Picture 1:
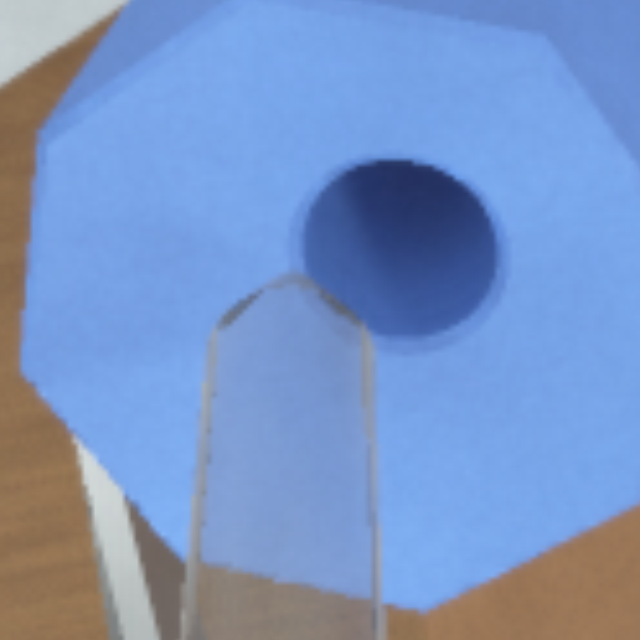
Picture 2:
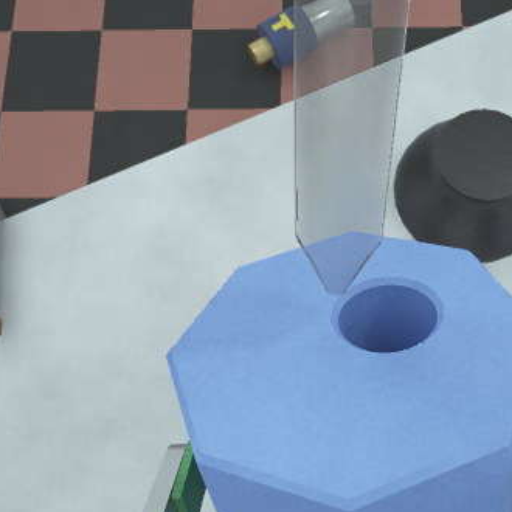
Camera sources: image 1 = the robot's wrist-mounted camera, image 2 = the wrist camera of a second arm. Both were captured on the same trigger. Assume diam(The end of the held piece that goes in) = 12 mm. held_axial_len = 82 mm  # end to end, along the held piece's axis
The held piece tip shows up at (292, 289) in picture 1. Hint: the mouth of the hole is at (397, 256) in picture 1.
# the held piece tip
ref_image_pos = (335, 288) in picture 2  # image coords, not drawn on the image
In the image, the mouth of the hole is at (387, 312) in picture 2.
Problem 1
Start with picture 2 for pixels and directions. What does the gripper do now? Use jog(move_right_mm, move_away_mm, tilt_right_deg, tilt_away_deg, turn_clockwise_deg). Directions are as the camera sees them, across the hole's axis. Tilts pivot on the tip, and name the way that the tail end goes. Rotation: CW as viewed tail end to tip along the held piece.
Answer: jog(7.1, -1.4, -9, 5, 0)

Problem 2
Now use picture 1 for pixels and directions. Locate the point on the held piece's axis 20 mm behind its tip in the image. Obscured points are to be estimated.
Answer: (287, 431)

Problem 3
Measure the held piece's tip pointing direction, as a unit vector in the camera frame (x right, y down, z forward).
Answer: [0.06, -0.56, 0.83]

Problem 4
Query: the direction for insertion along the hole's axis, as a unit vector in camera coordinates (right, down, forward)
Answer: [0.22, -0.53, 0.82]

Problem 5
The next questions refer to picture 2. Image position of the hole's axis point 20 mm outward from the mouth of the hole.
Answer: (377, 199)

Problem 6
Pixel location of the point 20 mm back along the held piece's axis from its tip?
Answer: (342, 174)

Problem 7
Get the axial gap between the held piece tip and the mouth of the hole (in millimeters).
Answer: 4.7 mm

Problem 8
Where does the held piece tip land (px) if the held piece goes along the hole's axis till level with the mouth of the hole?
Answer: (339, 311)

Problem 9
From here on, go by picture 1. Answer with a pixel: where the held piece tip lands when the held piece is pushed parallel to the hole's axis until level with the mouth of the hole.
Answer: (303, 261)
